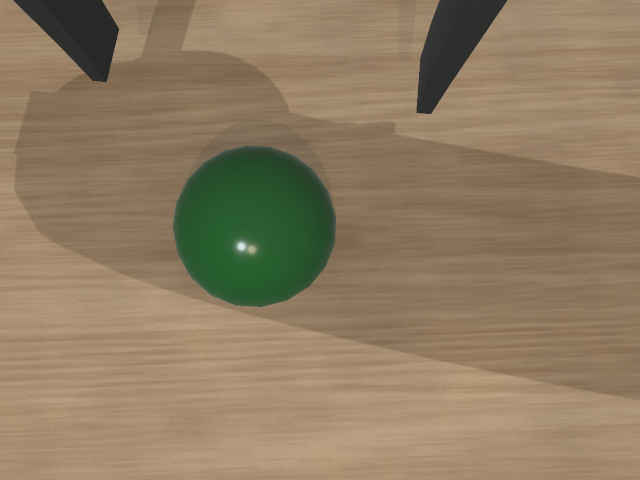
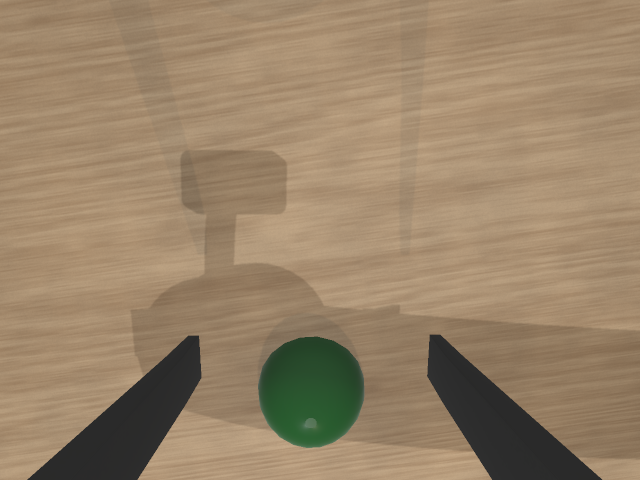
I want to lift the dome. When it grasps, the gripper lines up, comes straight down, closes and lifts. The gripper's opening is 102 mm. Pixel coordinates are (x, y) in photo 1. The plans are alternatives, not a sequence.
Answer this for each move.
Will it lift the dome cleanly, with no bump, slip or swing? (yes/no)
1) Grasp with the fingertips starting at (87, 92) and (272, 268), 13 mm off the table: no
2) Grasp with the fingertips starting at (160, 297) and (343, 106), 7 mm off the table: yes
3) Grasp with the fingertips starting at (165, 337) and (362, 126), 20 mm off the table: no
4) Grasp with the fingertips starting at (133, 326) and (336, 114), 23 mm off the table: no
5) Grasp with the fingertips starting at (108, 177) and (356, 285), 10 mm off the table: yes
